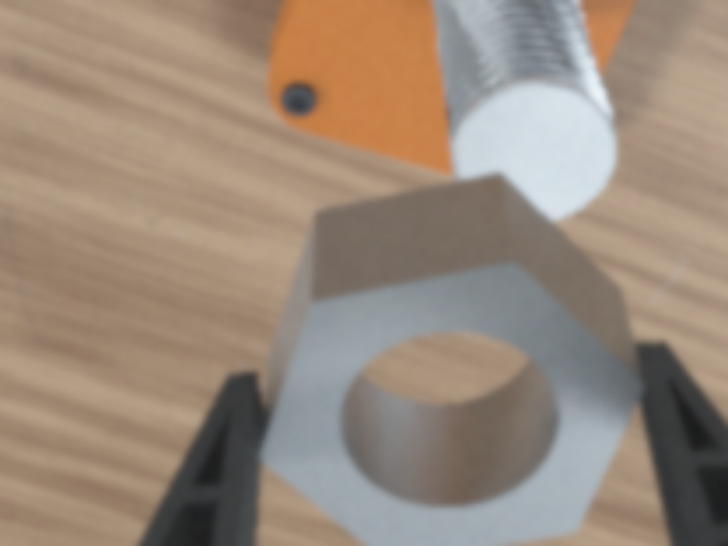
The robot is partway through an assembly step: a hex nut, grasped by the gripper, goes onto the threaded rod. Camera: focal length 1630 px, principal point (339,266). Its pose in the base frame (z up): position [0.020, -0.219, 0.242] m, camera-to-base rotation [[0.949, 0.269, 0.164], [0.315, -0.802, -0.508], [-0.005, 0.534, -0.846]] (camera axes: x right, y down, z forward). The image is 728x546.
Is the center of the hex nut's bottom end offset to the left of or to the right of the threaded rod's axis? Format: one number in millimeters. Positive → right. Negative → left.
-12.6

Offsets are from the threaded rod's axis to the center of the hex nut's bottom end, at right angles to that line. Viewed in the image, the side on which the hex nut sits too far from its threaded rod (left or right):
Left

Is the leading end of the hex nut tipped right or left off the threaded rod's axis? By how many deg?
0°

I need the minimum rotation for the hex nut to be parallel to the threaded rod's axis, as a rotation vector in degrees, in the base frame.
[0, 0, 0]

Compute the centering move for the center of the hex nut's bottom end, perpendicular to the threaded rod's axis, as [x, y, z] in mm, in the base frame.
[10.6, 6.9, 0.0]

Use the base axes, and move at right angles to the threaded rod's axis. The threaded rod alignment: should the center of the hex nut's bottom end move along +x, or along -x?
+x

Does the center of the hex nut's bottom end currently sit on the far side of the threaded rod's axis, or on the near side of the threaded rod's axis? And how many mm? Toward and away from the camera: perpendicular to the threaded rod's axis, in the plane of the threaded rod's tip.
far side, 1.0 mm

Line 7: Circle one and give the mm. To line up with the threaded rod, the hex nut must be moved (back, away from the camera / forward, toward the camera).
Forward, toward the camera, 1.0 mm

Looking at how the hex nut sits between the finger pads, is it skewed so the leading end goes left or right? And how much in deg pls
0°

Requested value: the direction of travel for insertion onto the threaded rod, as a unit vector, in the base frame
[0.00, 0.00, -1.00]

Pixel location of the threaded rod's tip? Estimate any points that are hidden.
(534,156)

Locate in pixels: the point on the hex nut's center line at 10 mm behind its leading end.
(446,379)

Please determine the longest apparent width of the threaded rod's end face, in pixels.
156 px

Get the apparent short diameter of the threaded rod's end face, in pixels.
134 px

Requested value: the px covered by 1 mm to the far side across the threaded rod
7.5

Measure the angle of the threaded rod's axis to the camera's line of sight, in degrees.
29°

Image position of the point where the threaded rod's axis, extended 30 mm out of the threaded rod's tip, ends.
(563,297)

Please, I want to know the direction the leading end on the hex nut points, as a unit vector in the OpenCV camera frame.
[0.01, -0.52, 0.85]

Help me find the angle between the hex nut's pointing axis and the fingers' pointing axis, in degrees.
0°

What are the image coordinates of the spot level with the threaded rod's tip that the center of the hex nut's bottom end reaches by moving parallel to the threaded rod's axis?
(429,179)
